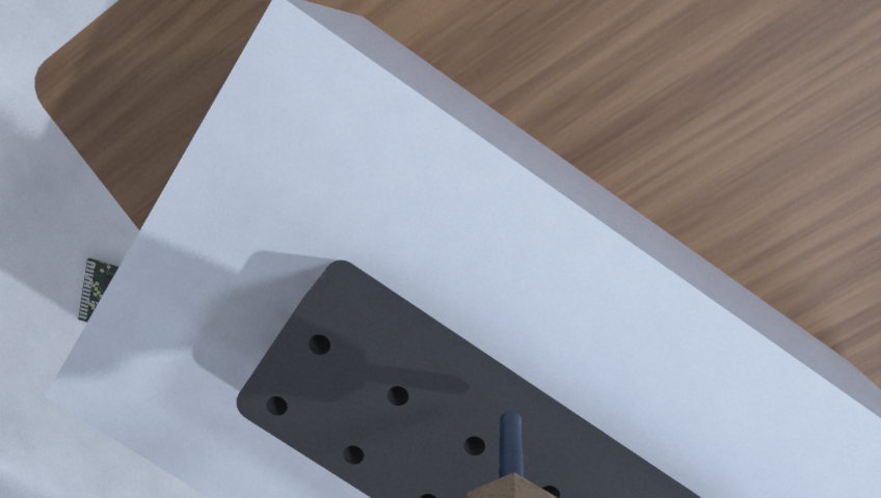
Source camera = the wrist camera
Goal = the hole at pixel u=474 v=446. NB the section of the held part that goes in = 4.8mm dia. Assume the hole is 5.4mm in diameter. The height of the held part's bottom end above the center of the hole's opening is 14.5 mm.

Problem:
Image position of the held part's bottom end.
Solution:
(510, 420)
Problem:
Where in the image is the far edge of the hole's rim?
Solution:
(474, 455)
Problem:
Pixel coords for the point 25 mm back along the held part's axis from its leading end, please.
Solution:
(511, 483)
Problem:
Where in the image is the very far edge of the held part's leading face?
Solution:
(510, 430)
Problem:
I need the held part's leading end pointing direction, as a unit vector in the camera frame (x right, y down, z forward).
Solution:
[0.09, -0.24, 0.97]
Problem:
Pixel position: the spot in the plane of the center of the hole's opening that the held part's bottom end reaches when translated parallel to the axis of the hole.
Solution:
(509, 391)
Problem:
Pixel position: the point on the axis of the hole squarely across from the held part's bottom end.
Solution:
(472, 479)
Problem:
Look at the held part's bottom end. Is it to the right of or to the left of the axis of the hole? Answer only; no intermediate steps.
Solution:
right
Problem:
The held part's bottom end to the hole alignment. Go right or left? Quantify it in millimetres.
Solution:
left, 8 mm
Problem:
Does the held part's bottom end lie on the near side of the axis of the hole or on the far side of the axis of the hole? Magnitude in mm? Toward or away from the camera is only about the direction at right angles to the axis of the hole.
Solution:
near side, 15 mm
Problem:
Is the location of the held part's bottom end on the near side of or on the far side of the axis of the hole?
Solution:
near side
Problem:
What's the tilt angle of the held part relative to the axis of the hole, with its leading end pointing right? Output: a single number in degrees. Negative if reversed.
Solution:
+1
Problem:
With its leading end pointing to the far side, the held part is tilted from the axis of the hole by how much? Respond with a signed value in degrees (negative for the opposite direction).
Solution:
+1
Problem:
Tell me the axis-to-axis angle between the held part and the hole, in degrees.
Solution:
2°
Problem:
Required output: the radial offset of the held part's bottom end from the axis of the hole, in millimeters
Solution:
18 mm
